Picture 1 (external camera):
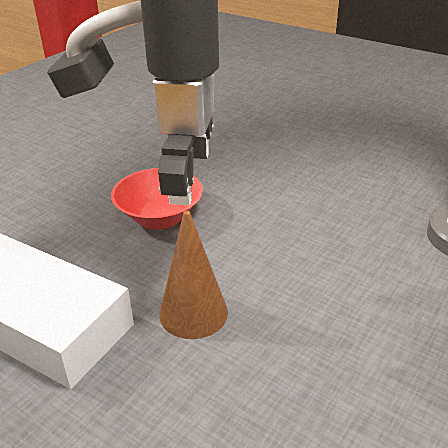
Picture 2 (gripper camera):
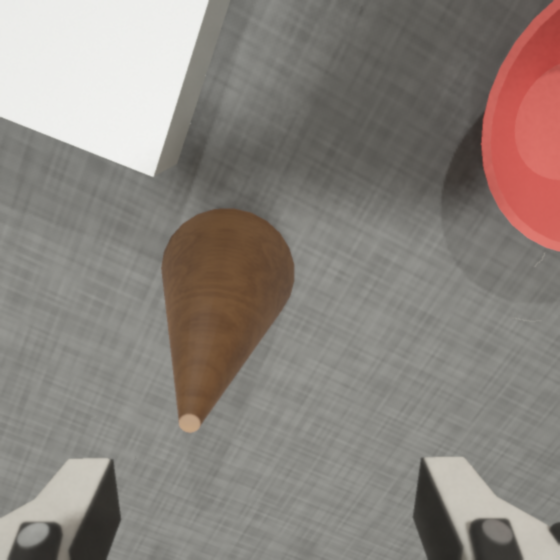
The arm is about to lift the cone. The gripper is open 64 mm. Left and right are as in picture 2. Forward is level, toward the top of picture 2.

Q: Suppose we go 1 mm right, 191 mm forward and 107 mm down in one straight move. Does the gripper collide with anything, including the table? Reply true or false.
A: true
